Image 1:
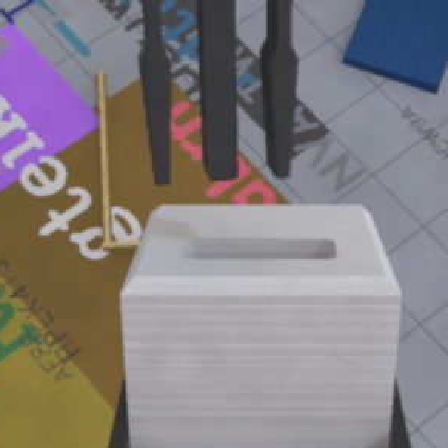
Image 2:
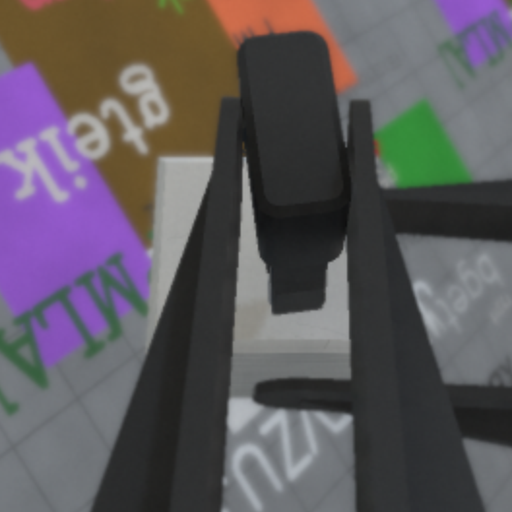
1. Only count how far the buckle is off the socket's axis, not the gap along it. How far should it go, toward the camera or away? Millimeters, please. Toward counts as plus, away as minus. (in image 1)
+0.7 mm
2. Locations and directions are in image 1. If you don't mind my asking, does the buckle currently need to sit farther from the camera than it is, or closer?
closer
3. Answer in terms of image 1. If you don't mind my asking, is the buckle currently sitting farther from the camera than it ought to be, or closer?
farther
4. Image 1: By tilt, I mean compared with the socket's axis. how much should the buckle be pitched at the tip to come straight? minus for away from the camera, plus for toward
+3°
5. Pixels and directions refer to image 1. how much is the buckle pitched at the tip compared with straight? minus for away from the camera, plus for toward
-3°
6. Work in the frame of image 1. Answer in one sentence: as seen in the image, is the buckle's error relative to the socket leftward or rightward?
Its error is leftward.
